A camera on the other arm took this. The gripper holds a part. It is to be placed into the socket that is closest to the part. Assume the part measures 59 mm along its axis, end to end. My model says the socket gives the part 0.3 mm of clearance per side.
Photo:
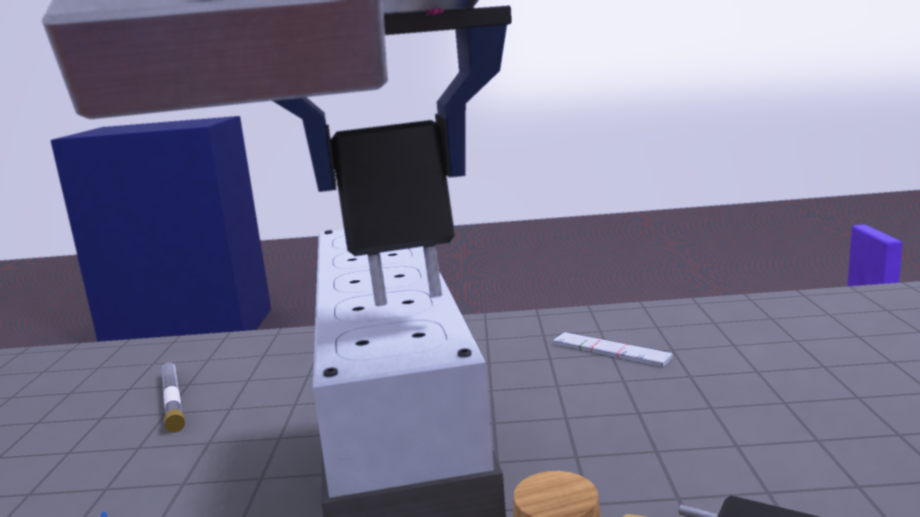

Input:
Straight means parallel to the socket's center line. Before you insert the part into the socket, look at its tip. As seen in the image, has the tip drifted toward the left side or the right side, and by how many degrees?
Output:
The right side, 2.1 degrees
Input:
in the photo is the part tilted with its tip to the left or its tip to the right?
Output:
right
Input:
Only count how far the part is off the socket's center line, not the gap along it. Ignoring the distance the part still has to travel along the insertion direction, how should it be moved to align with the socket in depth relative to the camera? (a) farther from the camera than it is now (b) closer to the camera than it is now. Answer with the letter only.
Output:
b
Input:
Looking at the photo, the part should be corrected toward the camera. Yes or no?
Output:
Yes
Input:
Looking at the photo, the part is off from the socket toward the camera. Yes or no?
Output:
No
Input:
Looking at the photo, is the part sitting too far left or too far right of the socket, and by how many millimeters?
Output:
Too far right, 7.6 mm
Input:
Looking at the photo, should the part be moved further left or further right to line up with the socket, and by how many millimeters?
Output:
Further left, 7.6 mm
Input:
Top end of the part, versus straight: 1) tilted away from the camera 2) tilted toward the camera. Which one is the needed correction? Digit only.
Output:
2
